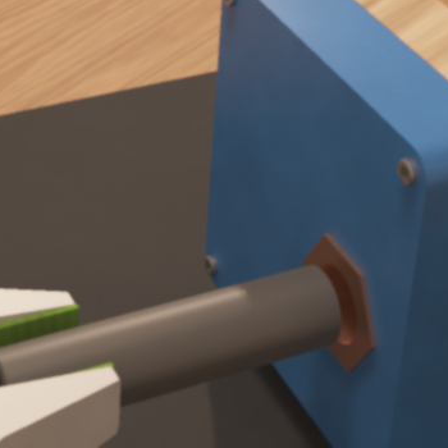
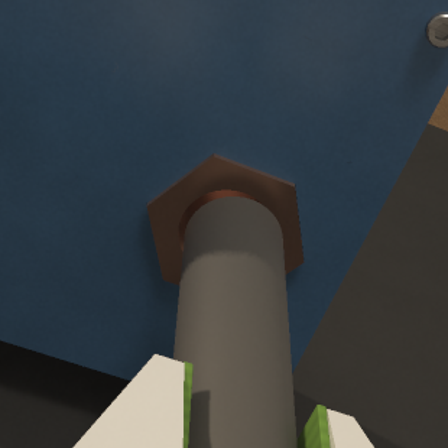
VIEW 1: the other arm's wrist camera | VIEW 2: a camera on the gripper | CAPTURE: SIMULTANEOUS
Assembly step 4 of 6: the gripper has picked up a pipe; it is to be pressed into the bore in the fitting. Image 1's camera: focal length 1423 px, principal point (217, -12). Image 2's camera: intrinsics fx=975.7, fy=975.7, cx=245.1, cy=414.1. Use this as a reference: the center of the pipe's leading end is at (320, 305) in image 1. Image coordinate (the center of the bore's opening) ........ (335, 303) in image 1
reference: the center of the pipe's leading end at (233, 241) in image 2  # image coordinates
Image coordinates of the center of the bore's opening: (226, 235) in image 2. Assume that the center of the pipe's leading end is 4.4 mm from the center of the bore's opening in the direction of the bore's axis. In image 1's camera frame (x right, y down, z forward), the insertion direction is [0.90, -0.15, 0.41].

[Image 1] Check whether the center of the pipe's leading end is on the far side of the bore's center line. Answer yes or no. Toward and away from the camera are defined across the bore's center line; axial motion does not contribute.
no
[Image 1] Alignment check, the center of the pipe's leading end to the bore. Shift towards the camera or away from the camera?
away
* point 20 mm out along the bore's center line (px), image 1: (255, 326)
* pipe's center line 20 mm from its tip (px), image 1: (239, 328)
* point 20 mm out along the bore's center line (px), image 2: (225, 293)
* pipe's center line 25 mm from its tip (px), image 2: (232, 319)
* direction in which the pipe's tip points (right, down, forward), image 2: [0.00, -0.63, 0.78]
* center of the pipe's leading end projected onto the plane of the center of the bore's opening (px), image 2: (233, 229)
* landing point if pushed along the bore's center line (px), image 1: (338, 300)
